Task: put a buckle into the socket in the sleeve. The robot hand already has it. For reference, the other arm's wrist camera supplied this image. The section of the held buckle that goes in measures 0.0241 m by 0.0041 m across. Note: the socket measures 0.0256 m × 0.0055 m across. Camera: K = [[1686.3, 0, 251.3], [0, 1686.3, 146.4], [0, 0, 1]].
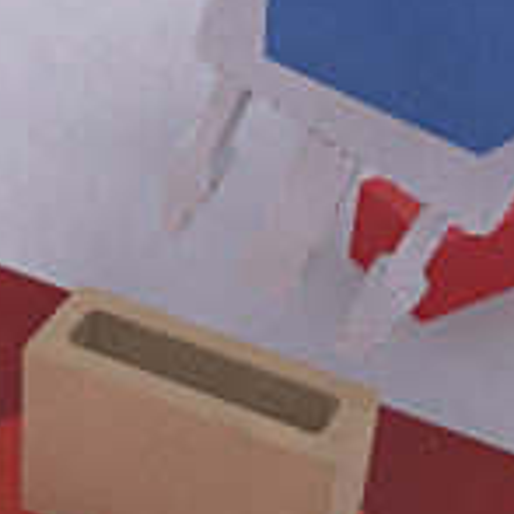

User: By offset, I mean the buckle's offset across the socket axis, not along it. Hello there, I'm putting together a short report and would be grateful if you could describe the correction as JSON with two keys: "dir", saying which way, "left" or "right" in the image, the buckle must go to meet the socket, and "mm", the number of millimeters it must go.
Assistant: {"dir": "left", "mm": 4.8}
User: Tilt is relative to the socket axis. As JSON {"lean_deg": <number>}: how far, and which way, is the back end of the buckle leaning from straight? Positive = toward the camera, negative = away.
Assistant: {"lean_deg": 7}
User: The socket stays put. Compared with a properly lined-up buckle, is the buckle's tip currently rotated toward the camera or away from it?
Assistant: The tip is rotated 7° away from the camera.
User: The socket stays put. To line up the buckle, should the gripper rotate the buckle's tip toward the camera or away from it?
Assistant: Rotate the tip 7° toward the camera.
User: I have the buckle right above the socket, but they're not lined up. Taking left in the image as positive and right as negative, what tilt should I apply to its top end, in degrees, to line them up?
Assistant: 15°
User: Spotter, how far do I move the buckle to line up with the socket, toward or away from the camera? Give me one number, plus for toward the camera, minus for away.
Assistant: -0.8 mm
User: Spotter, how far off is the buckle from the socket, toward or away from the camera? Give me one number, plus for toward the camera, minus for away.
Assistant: +0.8 mm
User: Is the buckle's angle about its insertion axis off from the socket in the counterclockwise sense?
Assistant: No.
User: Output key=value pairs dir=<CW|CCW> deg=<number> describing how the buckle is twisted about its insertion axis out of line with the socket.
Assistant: dir=CW deg=3
